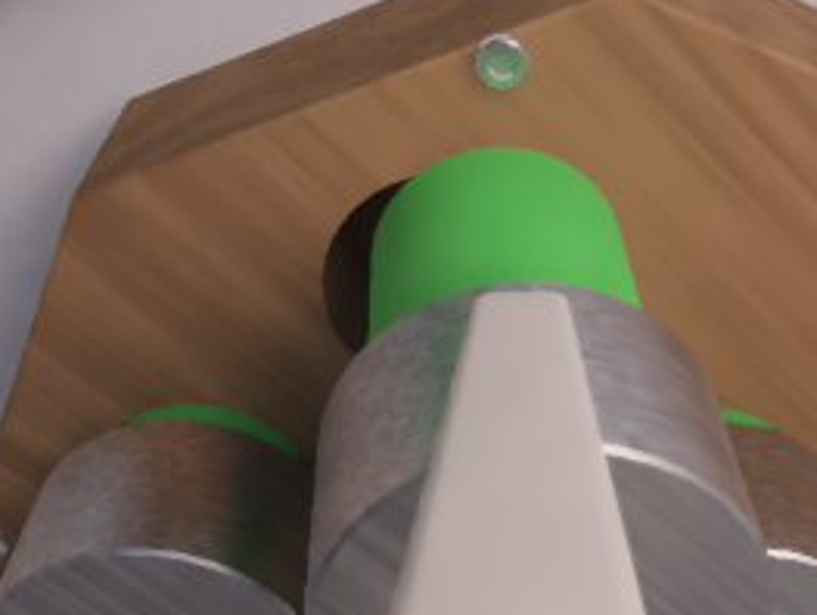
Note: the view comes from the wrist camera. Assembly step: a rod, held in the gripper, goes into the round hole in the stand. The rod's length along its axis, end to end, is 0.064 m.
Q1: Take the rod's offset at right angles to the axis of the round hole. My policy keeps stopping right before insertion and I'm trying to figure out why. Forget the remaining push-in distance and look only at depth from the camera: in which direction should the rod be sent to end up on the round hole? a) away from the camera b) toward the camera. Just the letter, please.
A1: a
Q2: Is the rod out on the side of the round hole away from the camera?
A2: No
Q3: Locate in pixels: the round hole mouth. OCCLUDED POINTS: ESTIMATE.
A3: (449, 287)
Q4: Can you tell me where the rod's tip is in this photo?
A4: (497, 261)
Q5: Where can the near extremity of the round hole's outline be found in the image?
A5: (449, 172)
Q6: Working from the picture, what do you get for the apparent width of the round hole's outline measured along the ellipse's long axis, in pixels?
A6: 252 px
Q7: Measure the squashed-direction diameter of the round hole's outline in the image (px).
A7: 219 px
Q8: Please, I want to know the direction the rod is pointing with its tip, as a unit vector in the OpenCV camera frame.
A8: [-0.08, -0.51, 0.86]
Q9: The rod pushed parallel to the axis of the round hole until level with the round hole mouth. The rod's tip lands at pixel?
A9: (497, 257)
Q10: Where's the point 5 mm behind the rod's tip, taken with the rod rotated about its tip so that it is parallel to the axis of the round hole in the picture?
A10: (497, 280)
